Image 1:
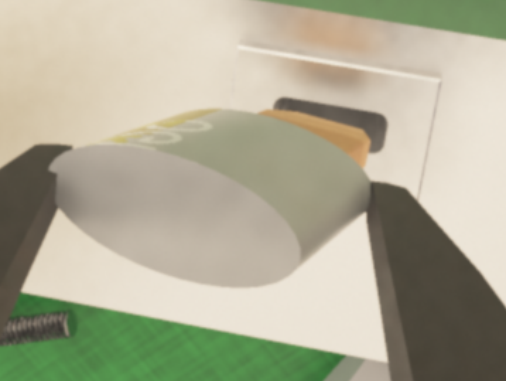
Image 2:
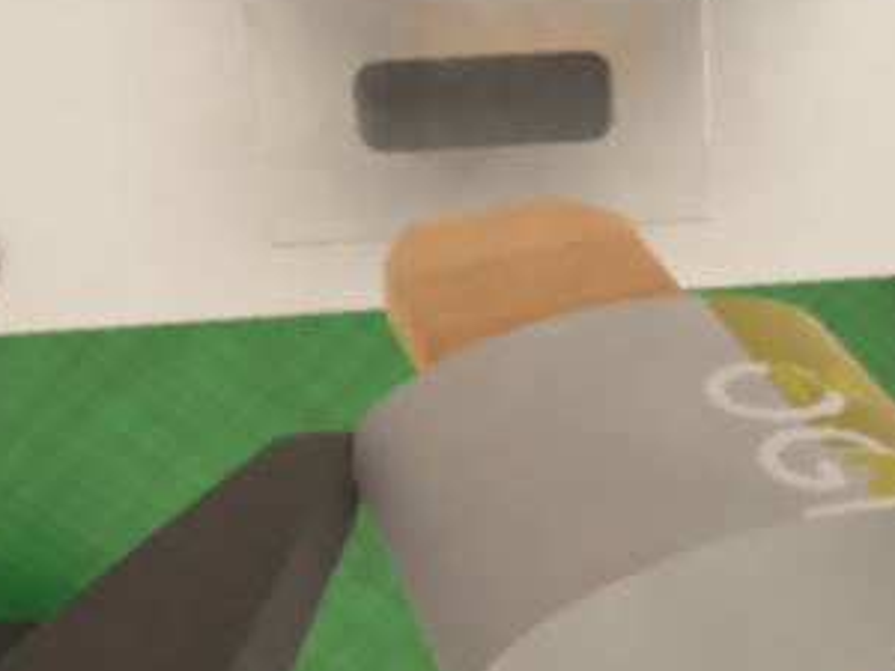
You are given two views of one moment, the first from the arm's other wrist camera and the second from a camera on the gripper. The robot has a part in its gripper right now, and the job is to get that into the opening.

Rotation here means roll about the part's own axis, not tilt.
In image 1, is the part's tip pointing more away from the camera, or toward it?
away
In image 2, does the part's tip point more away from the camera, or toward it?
away
